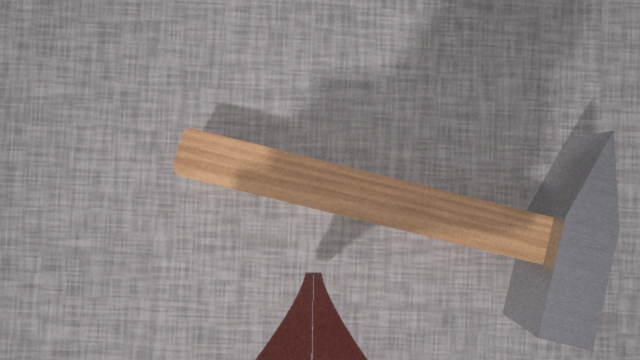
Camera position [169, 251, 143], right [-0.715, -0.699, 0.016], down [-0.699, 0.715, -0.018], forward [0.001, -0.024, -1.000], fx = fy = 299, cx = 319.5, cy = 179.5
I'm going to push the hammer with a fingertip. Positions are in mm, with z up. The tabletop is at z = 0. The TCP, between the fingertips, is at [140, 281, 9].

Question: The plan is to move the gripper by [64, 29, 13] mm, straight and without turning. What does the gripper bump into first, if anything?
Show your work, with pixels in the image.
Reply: Path of the gripper's tip: [313, 276] to [149, 226]
Height above the table: 9 mm to 22 mm
Nothing is in the way.
Answer: Nothing
